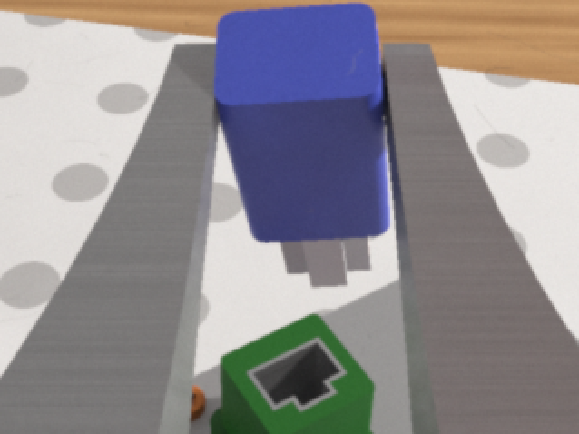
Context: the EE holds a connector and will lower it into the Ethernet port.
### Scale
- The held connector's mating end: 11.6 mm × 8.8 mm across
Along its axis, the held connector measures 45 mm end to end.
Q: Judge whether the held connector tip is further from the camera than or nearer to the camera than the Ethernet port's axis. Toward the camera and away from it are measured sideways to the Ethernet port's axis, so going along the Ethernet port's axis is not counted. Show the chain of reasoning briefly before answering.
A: Leading end at (328, 251), Ethernet port at (296, 372)
Gap along the axis ≈ 25.8 mm
Pushed straight in, it lands at (321, 367)
Its miss has a component of 6.3 px further from the camera
Scale that way ≈ 5.29 px/mm
Offset = 6.3 / 5.29 = 1.2 mm
Answer: further
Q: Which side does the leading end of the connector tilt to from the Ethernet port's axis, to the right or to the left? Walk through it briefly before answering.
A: Leading end at (328, 251)
30 mm back along its center line: (309, 131)
If it were straight, that would be at (339, 81)
The difference has a component of 27.7 px to the left
At about 8.34 px/mm, that's 27.7 / 8.34 = 3.3 mm
Its rear end leans asin(3.3 / 30) = 6° that way, so its leading end points to the right
Answer: right
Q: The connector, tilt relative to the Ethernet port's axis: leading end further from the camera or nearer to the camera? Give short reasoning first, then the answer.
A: If it were straight, the connector would be seen about 44° from end-on
It's seen about 28° from end-on
Its rear end leans 44 - 28 = 16° nearer to the camera, so its leading end points further from the camera
Answer: further
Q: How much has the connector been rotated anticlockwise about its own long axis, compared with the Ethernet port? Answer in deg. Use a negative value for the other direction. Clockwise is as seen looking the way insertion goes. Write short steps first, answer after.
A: Across its leading end, its midline runs from (287, 254) to (370, 249)
Matched to the Ethernet port, that would run from (293, 273) to (362, 230)
So it's rolled about 32° clockwise
Answer: -32
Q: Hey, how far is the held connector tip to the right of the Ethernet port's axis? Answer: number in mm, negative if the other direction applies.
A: 3.8
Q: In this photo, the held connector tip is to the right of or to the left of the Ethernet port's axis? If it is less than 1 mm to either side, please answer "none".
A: right
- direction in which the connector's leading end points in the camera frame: [0.09, 0.58, 0.81]
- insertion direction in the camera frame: [-0.03, 0.78, 0.63]
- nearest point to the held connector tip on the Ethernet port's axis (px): (301, 256)
